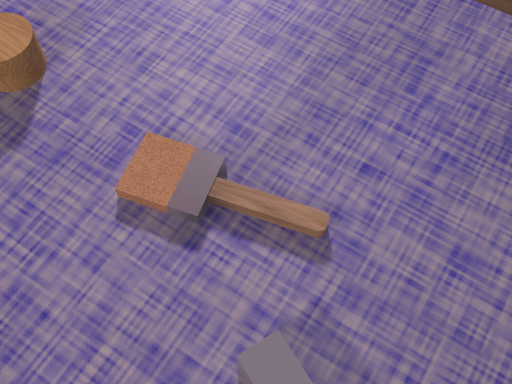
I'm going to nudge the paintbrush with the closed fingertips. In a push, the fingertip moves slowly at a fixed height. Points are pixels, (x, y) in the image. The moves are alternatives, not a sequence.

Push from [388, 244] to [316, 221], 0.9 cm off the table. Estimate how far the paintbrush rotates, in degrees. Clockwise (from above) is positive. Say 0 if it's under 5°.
0

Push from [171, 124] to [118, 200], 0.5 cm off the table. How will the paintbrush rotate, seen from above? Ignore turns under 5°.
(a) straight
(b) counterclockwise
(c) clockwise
b

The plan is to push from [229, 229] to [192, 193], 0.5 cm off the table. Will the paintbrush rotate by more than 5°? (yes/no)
yes

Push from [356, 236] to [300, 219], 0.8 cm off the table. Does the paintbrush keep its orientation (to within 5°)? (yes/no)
yes

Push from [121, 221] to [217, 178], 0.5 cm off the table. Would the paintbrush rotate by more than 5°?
Yes

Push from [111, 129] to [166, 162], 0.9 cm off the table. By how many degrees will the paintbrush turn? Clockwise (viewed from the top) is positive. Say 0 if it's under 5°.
0
